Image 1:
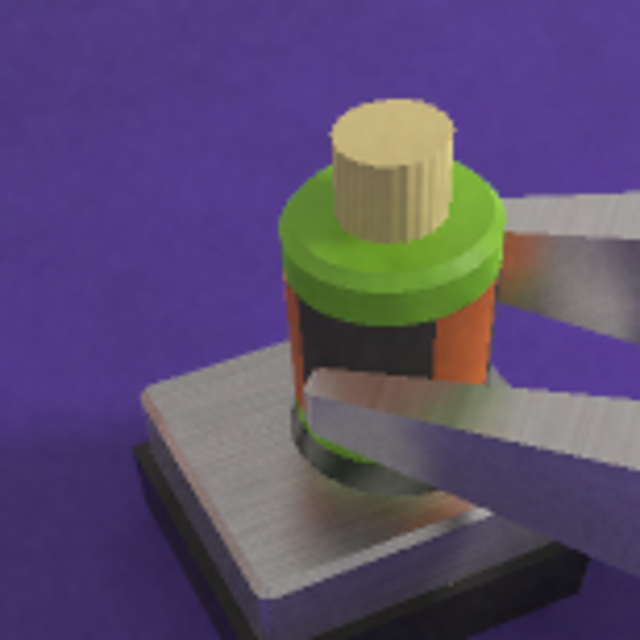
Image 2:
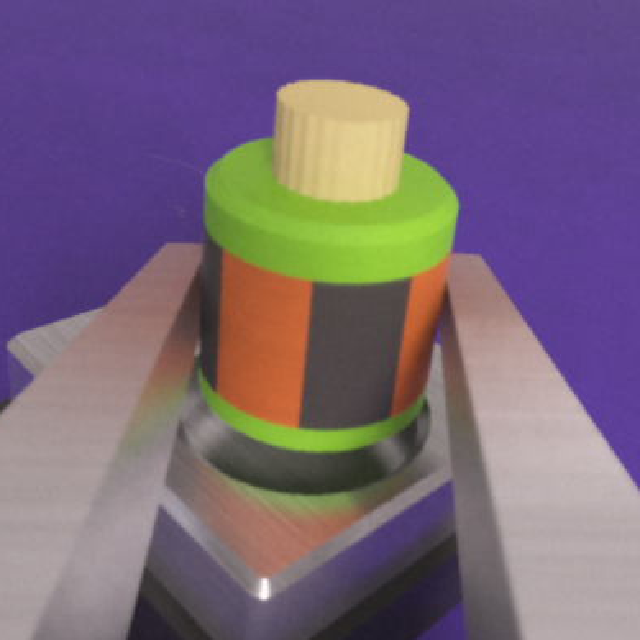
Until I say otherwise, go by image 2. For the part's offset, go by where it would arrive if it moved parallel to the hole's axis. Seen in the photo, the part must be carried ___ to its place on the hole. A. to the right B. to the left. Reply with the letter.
B
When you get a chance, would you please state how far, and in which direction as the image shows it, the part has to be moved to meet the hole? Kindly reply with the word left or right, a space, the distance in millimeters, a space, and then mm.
left 1.3 mm
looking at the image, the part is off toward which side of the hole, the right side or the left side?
the right side
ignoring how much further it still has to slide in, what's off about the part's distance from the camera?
it's too far
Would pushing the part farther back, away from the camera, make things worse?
Yes
